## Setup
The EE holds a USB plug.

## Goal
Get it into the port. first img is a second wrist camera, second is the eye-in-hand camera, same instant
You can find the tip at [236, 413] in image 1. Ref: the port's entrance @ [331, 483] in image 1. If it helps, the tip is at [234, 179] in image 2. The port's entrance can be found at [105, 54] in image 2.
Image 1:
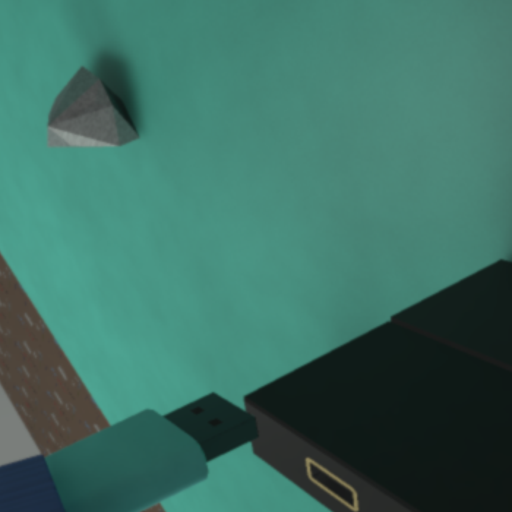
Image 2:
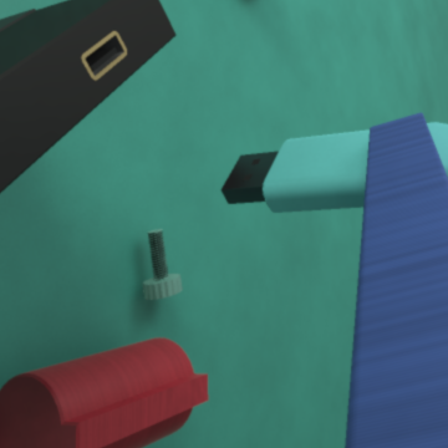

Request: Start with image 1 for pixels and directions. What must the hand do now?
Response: Turn the USB plug 4° clockwise, as seen from its back end. Move the USB plug 20 mm toward the bottom of the picture and 29 mm further from the camera. Then slide it straight in.
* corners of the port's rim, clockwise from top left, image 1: [309, 461], [353, 491], [354, 508], [311, 477]
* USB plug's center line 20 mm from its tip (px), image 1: [137, 460]
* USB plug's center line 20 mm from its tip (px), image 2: [312, 172]
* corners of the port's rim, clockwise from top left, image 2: [84, 58], [115, 34], [124, 51], [94, 76]
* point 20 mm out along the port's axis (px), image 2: [174, 37]
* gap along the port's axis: 22 mm
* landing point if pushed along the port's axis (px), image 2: [160, 189]
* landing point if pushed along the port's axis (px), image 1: [338, 360]

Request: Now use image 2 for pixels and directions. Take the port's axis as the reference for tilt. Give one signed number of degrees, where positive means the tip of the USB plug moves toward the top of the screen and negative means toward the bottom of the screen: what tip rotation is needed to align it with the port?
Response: -2

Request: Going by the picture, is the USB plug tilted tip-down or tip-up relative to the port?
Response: tip-up
